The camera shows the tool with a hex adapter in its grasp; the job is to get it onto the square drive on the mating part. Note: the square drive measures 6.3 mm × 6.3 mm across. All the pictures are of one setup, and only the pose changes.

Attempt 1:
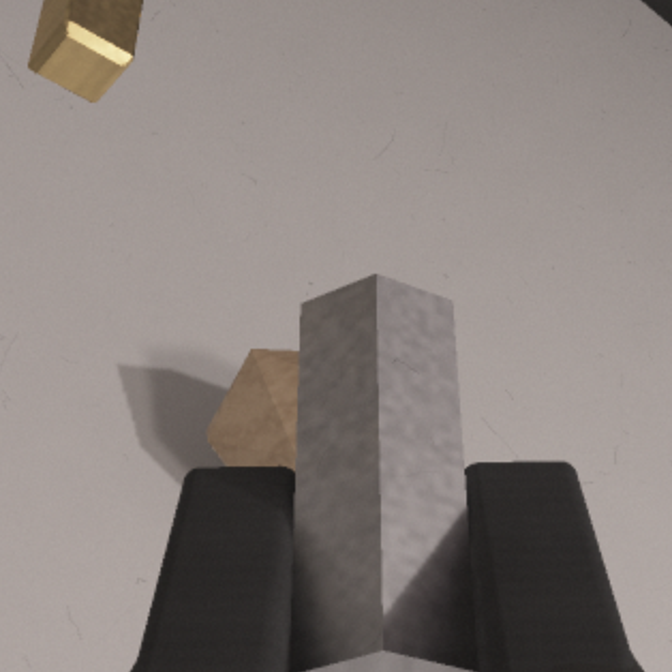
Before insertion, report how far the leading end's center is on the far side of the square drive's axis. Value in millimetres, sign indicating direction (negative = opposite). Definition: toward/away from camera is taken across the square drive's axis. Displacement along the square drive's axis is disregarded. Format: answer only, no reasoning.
17.1
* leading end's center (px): (377, 326)
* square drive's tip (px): (79, 69)

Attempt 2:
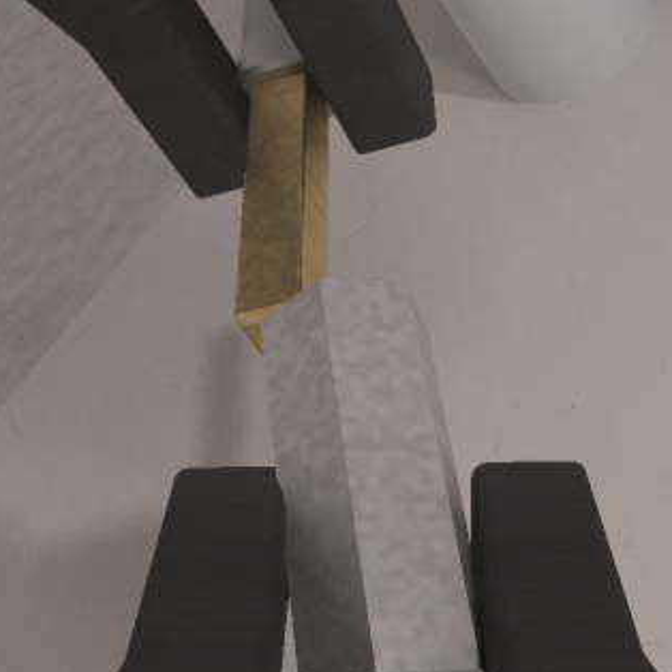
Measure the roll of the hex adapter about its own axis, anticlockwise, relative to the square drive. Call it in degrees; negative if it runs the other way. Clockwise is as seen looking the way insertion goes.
-4
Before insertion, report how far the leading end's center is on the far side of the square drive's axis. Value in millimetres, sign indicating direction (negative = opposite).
-3.6
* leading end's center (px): (344, 321)
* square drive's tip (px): (280, 335)

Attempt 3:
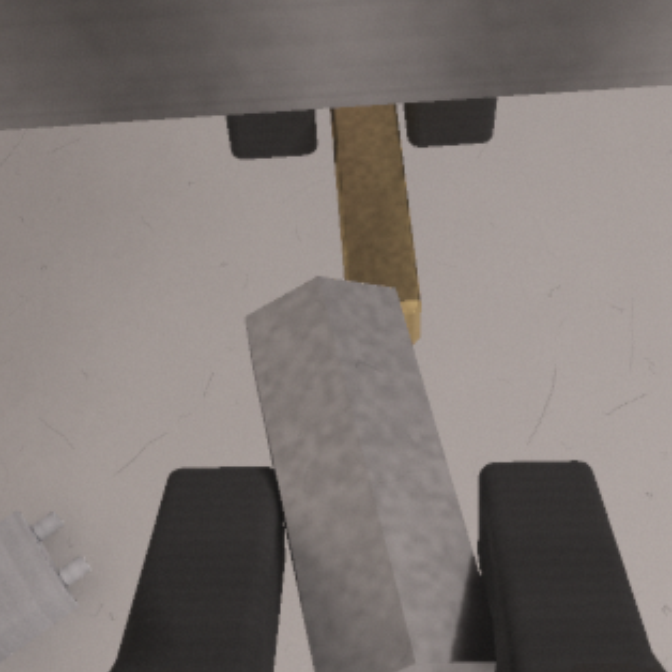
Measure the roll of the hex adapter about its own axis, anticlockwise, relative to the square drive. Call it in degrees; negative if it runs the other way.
0
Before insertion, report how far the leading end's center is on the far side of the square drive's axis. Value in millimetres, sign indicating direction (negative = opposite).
-3.3
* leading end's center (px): (321, 324)
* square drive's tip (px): (385, 330)
